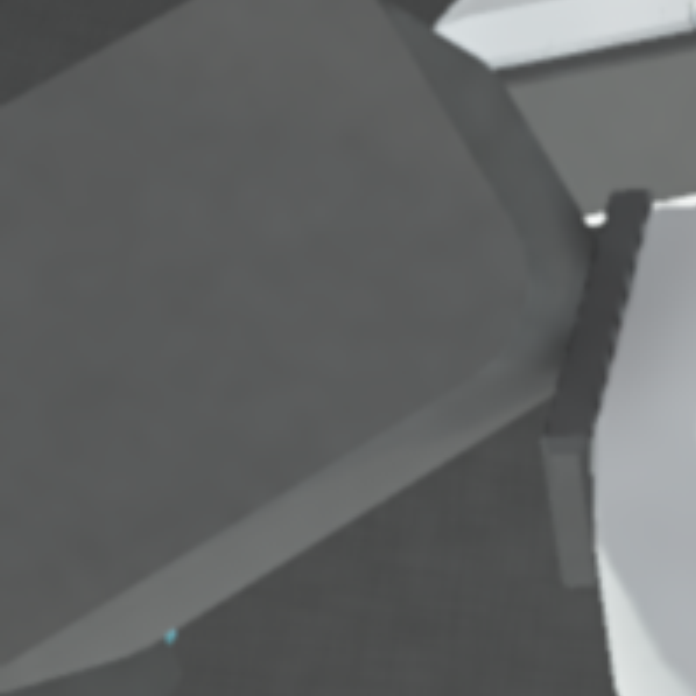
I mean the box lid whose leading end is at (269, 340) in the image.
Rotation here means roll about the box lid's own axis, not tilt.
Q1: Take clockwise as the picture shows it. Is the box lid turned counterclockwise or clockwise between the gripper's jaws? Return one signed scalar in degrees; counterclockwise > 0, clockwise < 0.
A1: 31
